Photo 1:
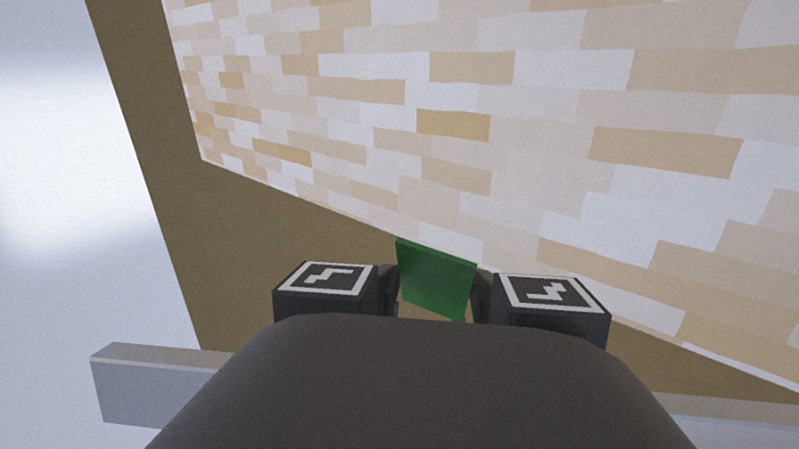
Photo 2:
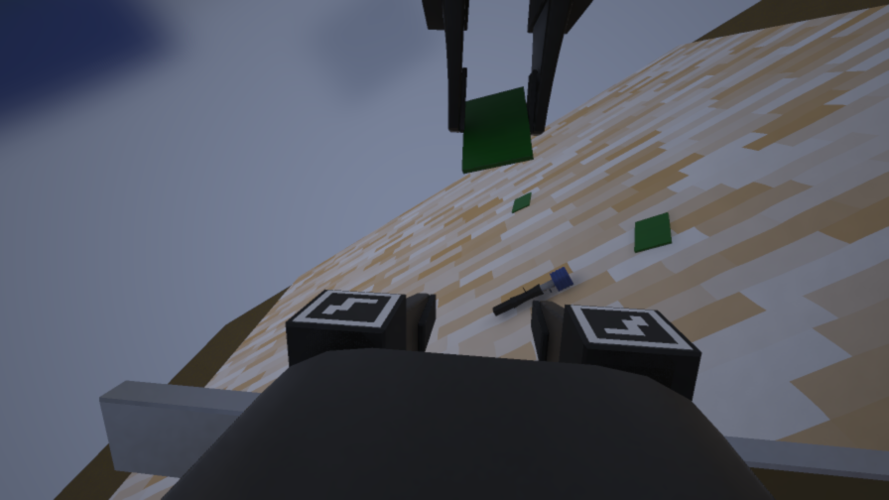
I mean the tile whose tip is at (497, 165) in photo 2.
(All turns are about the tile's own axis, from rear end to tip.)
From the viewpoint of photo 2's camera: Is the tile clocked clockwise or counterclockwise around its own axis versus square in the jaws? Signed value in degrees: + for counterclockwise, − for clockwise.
+18
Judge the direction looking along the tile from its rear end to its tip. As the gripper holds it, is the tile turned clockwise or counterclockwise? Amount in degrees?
18° clockwise
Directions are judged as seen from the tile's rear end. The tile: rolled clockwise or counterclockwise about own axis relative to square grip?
Clockwise
